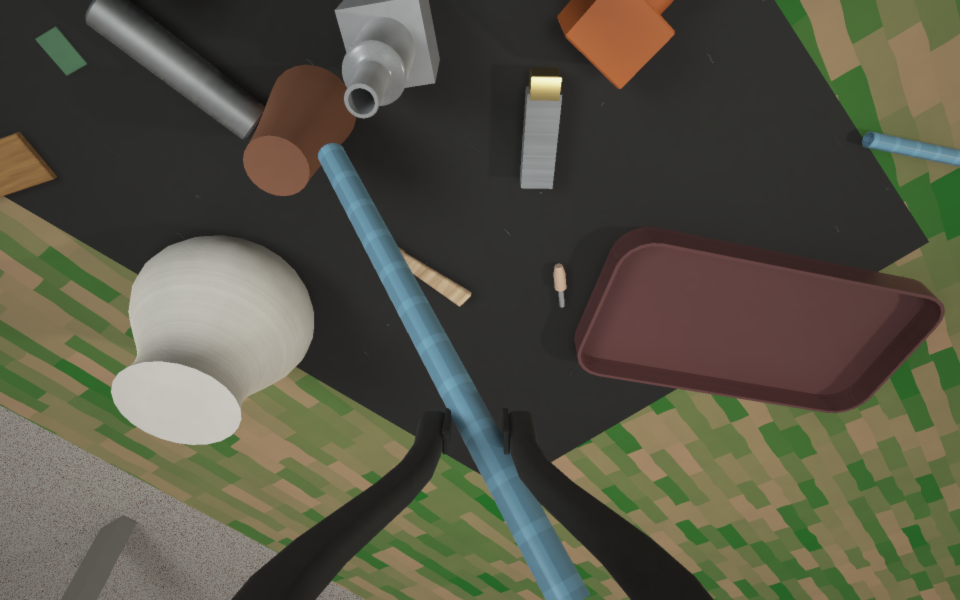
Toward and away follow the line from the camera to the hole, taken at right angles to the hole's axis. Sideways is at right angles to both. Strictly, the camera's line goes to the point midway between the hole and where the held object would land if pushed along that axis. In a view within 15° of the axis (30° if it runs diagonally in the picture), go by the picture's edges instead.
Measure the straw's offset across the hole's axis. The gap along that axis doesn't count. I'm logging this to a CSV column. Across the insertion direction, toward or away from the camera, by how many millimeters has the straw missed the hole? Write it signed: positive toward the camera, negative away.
-10.2
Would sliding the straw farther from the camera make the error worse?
Yes
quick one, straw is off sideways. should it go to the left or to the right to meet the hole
to the right
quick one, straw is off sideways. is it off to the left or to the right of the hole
to the left
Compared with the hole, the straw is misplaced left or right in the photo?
Left
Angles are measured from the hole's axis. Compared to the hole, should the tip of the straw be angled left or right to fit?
Right.
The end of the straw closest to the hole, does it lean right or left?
It leans left.
